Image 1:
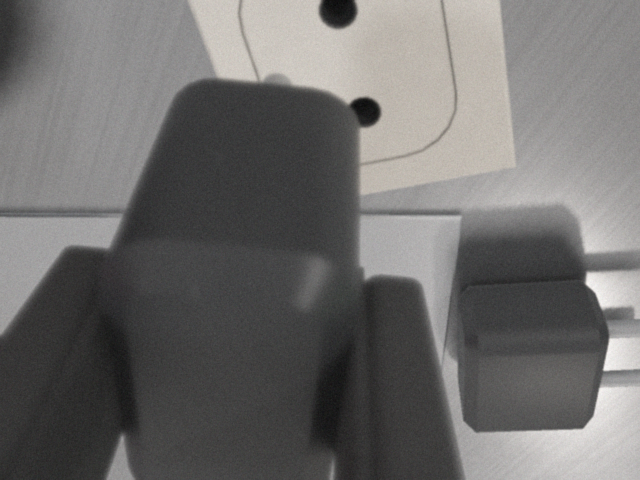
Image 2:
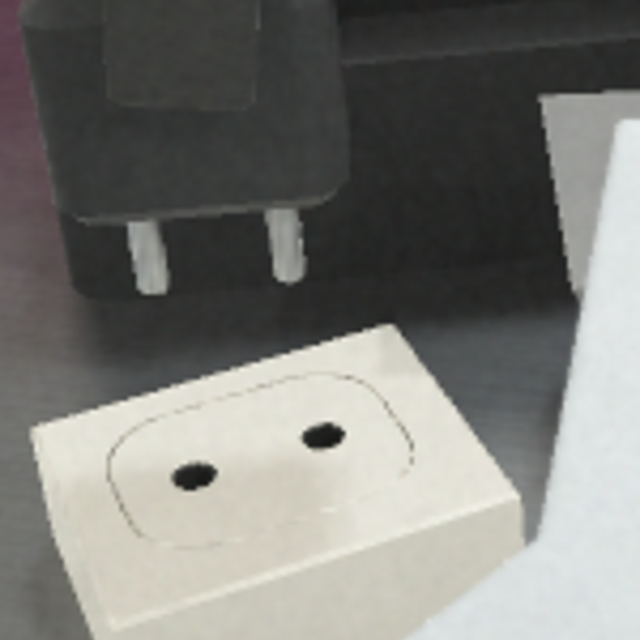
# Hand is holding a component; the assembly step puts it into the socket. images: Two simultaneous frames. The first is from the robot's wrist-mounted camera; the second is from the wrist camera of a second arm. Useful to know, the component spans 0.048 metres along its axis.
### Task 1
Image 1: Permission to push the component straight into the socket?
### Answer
No. Twist the component 20 deg counterclockwise, as seen from its tail end. Move the component 10.7 mm right and 3.0 mm closer to the camera. Then guide it straight in.
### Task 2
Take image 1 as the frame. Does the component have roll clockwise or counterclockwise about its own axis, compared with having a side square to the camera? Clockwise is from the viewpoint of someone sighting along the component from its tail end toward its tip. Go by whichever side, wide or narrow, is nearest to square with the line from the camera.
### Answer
counterclockwise
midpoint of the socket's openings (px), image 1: (351, 64)
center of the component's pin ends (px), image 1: (274, 144)
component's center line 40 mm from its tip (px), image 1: (236, 356)
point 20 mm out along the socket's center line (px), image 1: (349, 126)
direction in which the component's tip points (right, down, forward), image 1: [0.05, -0.64, 0.76]
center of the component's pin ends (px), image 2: (222, 282)
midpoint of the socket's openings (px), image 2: (259, 455)
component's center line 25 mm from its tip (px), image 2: (198, 124)
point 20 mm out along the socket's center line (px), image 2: (242, 338)
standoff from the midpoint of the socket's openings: 22.5 mm
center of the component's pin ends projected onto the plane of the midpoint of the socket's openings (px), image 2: (242, 413)
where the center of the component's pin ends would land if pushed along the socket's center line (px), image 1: (287, 73)
